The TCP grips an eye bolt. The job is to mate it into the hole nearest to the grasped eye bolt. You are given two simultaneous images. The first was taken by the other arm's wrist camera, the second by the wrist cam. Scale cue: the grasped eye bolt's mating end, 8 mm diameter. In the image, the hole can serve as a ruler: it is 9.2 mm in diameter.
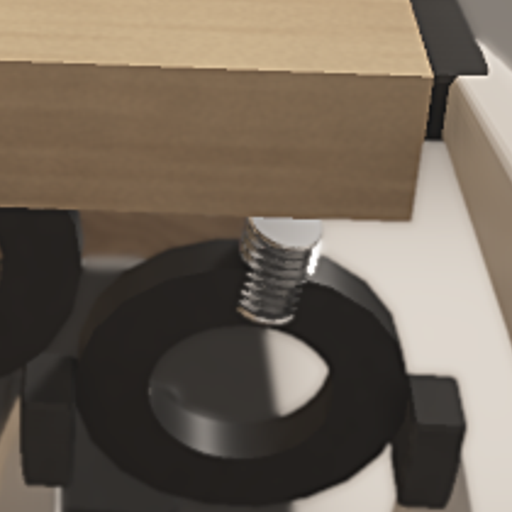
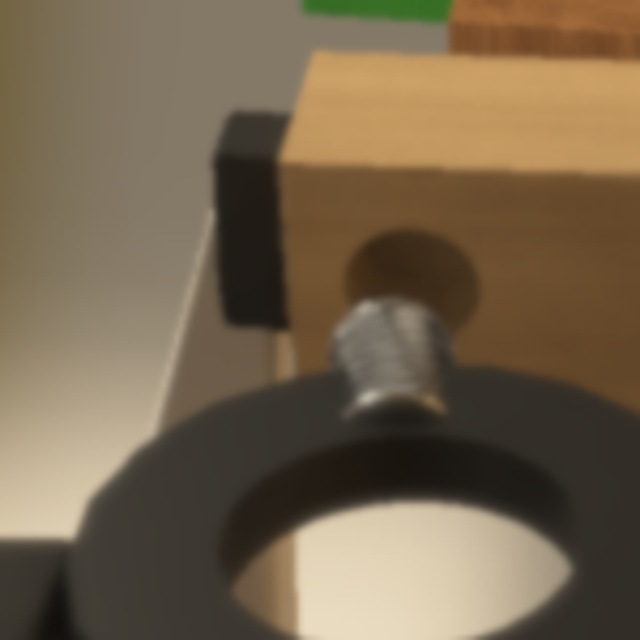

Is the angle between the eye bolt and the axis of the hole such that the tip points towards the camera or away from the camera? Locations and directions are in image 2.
away
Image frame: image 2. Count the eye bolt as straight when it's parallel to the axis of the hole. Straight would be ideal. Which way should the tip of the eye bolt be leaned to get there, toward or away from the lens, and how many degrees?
Toward the lens, 4°
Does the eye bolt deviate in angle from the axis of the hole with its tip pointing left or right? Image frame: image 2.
left
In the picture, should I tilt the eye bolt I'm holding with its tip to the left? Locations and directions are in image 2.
No
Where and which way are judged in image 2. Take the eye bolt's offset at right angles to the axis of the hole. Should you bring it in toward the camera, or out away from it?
Out away from it
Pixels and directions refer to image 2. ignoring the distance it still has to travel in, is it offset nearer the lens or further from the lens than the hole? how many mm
nearer the lens, 3 mm
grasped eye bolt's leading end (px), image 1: (286, 220)
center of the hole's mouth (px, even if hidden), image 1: (302, 140)
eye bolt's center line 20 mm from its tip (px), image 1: (244, 360)
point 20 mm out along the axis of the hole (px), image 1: (285, 300)
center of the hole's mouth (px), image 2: (412, 287)
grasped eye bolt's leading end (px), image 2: (391, 352)
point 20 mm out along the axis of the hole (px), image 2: (374, 467)
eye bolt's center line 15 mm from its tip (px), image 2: (398, 493)
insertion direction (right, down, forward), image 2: [0.02, -0.51, 0.86]
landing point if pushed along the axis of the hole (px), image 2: (413, 246)
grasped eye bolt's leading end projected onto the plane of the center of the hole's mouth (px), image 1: (296, 120)
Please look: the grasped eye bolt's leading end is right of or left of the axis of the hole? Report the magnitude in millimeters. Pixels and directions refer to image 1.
1 mm left
